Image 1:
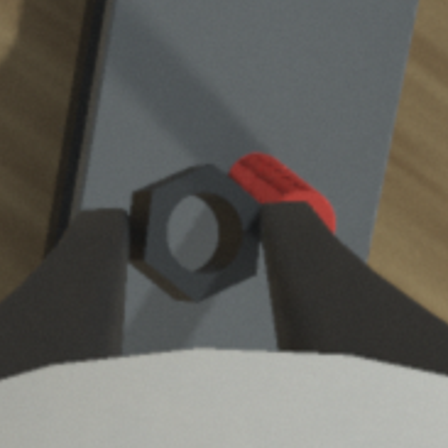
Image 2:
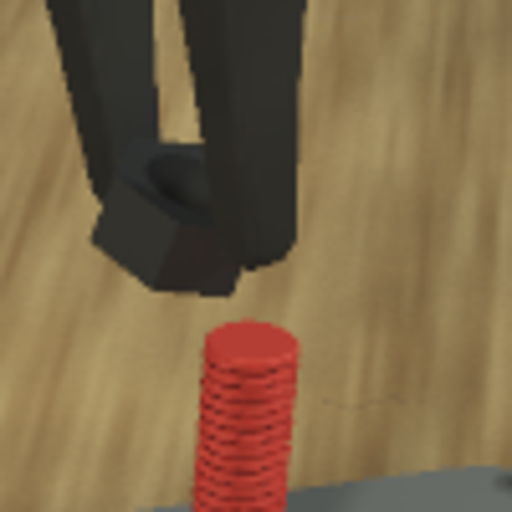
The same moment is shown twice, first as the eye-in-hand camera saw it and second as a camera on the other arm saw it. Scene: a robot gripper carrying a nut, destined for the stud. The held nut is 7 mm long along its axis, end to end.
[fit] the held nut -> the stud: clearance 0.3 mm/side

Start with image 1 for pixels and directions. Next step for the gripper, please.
Swing the nut's tail end 13 degrees left and 11 degrees down in the image, pivoting on its leading end. Shift the nut 13.8 mm right. Then push it straight on.
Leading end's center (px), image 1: [181, 233]
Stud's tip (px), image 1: [302, 224]
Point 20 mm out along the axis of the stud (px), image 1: [345, 265]
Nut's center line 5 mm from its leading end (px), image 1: [198, 233]
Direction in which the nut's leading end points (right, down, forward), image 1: [-0.30, 0.05, 0.95]
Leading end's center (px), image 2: [166, 251]
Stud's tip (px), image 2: [252, 340]
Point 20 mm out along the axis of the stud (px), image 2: [271, 107]
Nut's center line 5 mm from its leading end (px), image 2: [187, 202]
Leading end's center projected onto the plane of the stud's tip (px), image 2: [165, 275]
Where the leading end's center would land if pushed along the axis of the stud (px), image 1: [179, 229]

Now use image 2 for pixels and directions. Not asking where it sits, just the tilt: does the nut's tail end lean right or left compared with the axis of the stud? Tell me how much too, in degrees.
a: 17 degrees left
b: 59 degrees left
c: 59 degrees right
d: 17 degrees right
d

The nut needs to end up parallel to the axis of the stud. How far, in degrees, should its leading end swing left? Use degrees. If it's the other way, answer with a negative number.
-17
